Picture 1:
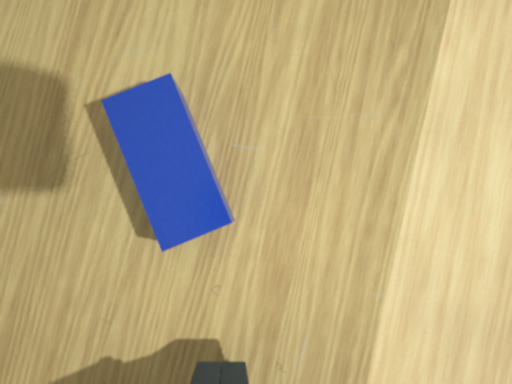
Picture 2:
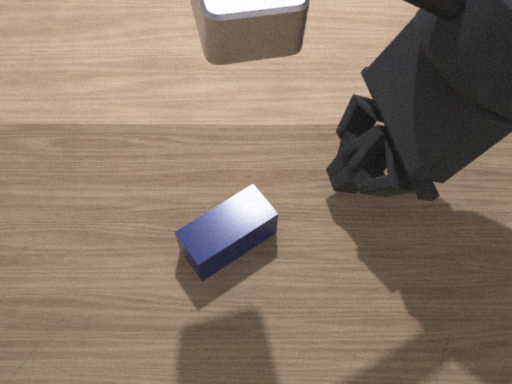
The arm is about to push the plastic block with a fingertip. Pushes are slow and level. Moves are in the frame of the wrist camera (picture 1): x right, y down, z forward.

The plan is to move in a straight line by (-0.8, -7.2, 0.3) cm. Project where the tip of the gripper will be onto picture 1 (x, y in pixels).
(201, 180)

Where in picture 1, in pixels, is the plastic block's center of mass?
(173, 165)

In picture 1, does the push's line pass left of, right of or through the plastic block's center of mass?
Right of it

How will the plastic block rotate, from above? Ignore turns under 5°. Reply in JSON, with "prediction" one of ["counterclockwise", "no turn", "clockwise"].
{"prediction": "counterclockwise"}
